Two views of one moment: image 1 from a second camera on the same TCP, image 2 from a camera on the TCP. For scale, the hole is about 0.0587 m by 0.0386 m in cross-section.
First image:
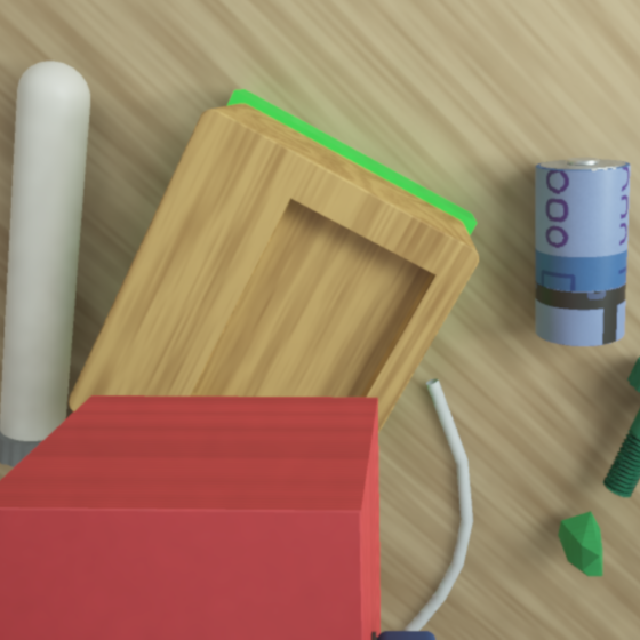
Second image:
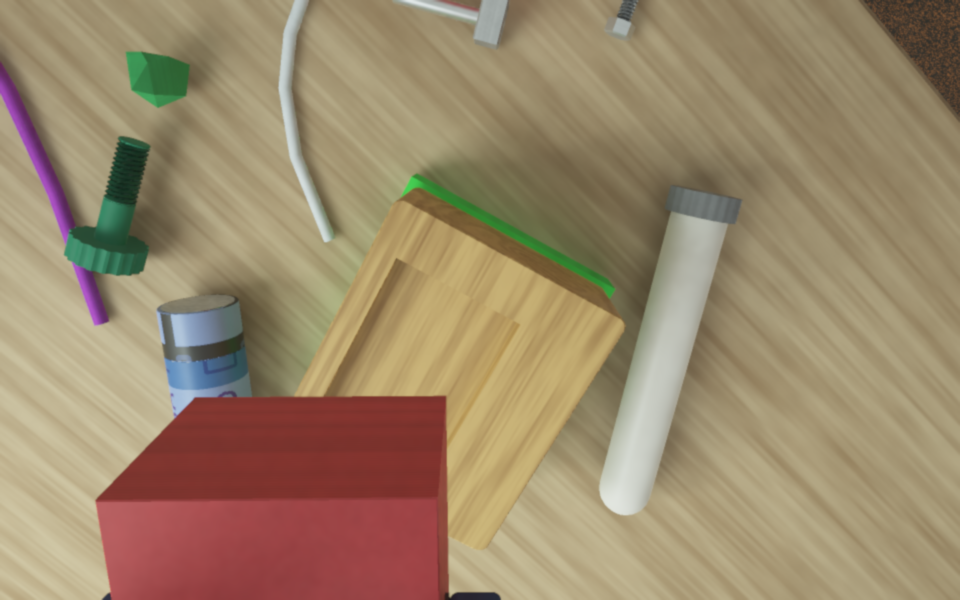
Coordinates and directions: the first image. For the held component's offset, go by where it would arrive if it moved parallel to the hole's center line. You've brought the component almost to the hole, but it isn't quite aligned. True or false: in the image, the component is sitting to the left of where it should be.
False

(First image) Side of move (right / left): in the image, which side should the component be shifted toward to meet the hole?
Left

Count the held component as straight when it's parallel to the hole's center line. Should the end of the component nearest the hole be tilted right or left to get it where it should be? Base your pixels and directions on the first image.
left

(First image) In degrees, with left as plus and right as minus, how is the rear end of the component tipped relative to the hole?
+2°

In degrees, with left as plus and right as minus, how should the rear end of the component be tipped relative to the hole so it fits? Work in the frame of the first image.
-2°

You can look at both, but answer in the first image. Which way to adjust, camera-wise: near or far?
Near.

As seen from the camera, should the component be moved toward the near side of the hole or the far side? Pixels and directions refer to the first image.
near

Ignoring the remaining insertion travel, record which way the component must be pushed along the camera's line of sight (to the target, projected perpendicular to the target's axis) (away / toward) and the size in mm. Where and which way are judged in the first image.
Toward, 4 mm

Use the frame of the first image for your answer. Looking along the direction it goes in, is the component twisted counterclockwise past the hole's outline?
Yes.
